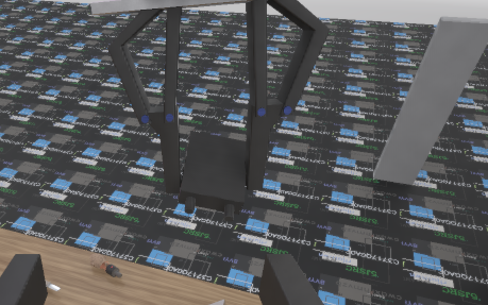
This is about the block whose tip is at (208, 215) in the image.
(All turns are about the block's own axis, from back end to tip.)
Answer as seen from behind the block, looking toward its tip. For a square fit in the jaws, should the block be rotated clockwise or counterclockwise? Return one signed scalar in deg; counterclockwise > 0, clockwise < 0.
-11
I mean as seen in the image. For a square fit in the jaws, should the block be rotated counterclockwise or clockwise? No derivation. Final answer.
Counterclockwise
